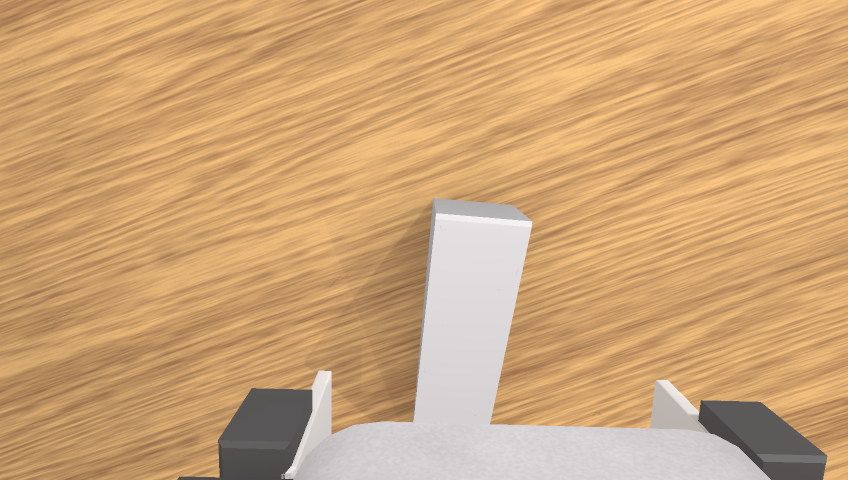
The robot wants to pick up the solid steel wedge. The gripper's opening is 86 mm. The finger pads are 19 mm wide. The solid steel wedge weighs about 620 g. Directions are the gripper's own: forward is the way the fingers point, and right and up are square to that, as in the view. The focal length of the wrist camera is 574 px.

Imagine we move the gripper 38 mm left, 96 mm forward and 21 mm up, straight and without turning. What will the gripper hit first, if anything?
The solid steel wedge

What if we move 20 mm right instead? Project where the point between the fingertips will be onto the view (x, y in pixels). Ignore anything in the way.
(566, 408)

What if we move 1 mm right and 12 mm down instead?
(493, 446)

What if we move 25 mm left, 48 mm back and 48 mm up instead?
(396, 274)

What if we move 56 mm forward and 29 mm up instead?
(476, 257)
